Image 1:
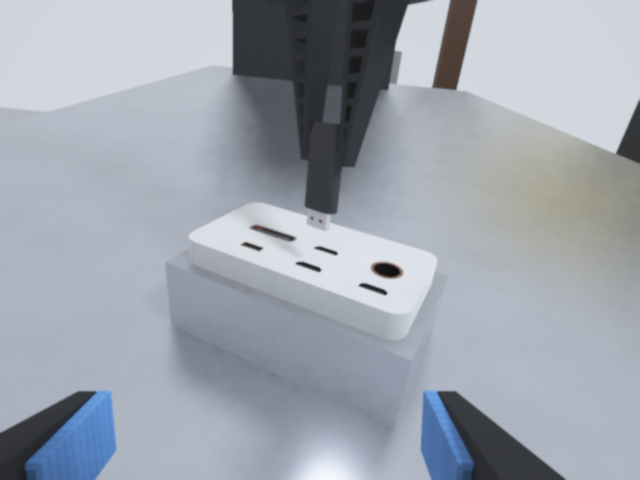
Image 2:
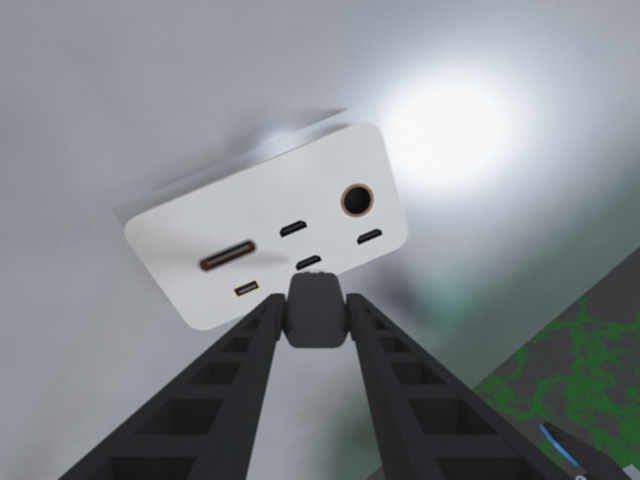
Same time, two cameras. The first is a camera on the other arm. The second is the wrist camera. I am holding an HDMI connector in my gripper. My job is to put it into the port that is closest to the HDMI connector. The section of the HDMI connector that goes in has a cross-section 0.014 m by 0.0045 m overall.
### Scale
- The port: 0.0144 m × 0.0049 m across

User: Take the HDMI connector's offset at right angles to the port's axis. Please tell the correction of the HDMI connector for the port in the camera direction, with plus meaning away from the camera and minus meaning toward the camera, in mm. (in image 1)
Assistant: -3 mm
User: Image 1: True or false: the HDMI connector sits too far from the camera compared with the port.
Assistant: True
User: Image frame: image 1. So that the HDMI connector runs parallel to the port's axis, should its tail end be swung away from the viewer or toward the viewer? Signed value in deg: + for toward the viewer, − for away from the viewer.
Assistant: 10.6
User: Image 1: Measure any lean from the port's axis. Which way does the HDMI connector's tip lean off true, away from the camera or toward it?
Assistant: Toward
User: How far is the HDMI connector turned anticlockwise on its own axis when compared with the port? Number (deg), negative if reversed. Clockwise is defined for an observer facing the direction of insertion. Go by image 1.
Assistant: -22.0
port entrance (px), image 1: [309, 266]
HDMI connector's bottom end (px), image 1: [318, 227]
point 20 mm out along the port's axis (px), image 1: [312, 231]
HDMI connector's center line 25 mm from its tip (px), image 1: [323, 177]
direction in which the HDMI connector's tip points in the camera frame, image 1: [-0.09, 0.95, 0.29]
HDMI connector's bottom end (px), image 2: [314, 273]
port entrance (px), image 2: [308, 262]
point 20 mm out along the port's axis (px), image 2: [313, 280]
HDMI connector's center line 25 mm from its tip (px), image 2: [315, 297]
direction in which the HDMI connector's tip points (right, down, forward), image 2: [-0.02, -0.22, 0.98]
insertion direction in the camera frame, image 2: [-0.16, -0.33, 0.93]
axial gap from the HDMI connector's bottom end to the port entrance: 21 mm
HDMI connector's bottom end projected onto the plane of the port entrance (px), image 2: [308, 255]
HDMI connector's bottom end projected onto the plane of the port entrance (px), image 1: [315, 264]
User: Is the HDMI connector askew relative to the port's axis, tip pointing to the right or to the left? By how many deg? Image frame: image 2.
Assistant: 5.7 deg right
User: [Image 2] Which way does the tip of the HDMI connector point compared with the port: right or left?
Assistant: Right
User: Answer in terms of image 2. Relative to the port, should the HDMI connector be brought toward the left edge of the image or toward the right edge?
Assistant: It should be brought toward the left edge.
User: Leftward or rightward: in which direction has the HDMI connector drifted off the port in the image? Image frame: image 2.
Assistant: Rightward
